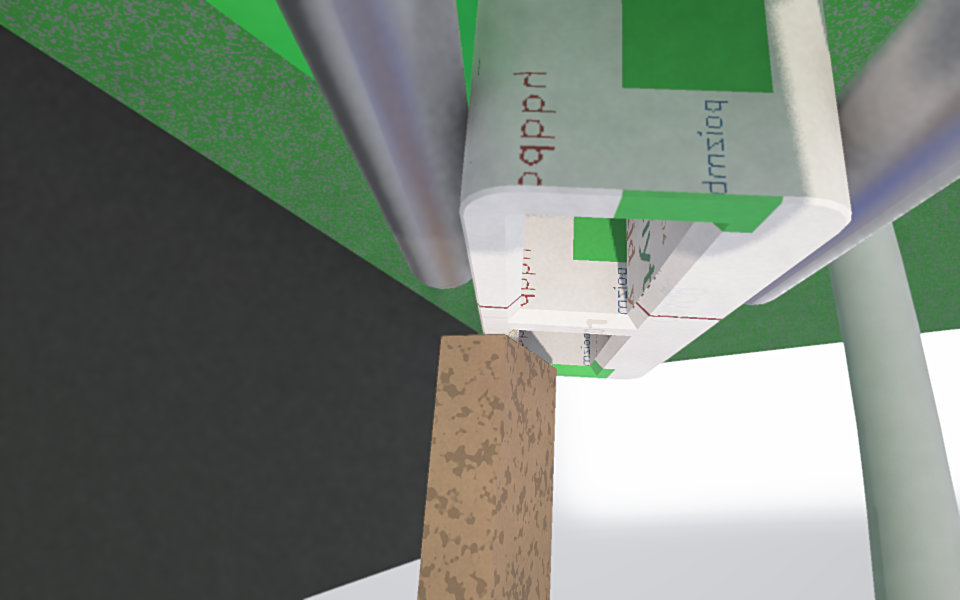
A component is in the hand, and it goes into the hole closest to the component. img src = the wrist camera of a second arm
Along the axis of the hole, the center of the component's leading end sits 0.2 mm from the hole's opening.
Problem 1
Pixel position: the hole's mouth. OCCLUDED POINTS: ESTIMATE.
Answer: x=559, y=356

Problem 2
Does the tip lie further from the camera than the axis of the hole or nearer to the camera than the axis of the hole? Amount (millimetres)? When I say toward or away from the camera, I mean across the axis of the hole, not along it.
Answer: Nearer, 0.8 mm

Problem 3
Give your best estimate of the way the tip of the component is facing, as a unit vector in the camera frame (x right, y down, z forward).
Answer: [0.07, -0.95, 0.30]

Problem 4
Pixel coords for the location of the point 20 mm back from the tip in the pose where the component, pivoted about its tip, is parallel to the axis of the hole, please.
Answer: x=499, y=451

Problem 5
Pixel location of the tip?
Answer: x=505, y=353

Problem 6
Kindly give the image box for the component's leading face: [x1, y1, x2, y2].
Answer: [441, 333, 556, 368]

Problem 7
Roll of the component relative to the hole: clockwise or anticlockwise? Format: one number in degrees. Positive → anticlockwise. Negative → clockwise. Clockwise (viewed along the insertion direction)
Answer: +20

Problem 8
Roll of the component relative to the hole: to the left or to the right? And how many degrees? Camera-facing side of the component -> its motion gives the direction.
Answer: Left, 20°

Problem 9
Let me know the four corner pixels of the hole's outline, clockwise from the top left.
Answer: x=518, y=332, x=618, y=338, x=589, y=374, x=516, y=369

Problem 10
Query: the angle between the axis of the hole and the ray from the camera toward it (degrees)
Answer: 79°

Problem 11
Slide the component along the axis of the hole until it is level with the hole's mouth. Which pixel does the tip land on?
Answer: x=505, y=352

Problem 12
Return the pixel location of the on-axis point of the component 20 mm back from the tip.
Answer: x=499, y=451

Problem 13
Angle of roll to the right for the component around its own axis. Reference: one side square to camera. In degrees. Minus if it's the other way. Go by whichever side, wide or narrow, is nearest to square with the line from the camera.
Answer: -21
